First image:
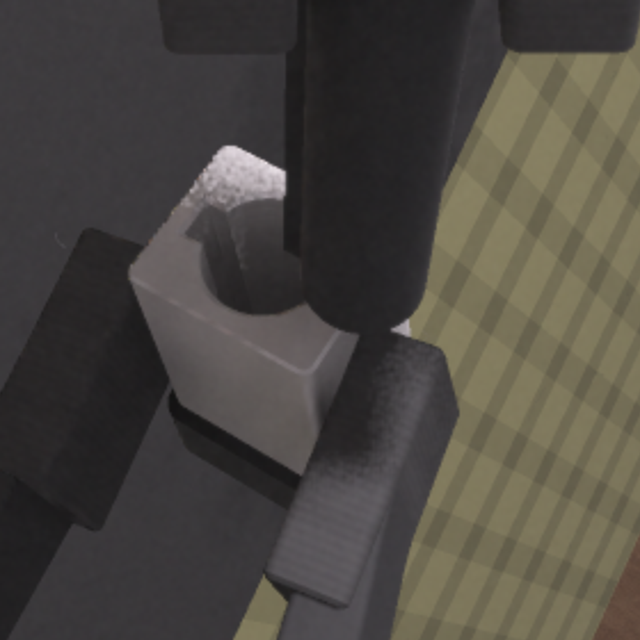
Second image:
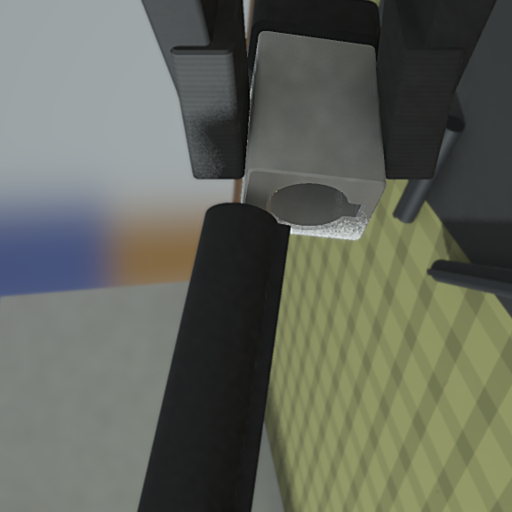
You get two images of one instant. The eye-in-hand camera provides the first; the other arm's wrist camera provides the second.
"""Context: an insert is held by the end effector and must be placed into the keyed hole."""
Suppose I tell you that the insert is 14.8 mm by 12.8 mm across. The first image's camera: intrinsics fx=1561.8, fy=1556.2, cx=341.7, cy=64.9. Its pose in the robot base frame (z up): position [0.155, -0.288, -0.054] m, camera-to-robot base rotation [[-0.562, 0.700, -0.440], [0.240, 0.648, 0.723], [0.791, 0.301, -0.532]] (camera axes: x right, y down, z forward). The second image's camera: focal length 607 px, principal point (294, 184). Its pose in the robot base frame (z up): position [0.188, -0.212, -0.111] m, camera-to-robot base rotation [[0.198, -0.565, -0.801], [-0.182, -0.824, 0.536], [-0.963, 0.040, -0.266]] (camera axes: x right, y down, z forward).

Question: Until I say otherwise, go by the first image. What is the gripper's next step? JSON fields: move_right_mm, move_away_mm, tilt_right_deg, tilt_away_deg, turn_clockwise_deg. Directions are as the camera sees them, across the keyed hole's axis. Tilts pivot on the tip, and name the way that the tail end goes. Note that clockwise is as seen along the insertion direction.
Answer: {"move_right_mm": -9.5, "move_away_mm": 6.6, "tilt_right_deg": -6, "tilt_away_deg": 1, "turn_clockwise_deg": 1}
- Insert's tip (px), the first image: (363, 276)
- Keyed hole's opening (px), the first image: (264, 252)
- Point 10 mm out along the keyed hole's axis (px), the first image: (253, 205)
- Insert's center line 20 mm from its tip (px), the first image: (373, 173)
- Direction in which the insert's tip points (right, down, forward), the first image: [-0.04, 0.58, 0.82]
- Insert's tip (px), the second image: (241, 221)
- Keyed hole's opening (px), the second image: (308, 208)
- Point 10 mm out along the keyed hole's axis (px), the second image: (308, 258)
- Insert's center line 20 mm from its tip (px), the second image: (220, 334)
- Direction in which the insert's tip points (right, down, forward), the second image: [0.12, -0.84, 0.54]
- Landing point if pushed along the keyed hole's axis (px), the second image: (242, 205)
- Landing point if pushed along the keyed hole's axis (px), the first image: (365, 291)
